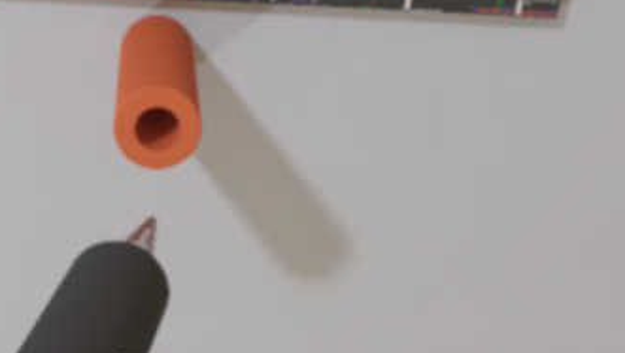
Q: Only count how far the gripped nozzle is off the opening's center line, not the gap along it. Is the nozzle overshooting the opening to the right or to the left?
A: left
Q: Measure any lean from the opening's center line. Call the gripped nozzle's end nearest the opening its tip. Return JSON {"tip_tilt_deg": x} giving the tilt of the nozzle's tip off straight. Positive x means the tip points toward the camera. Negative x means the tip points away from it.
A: {"tip_tilt_deg": -4.8}
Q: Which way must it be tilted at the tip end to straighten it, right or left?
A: left
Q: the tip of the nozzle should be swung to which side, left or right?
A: left
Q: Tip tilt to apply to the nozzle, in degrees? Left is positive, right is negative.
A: +9.3°
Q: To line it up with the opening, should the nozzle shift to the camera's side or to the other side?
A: the other side
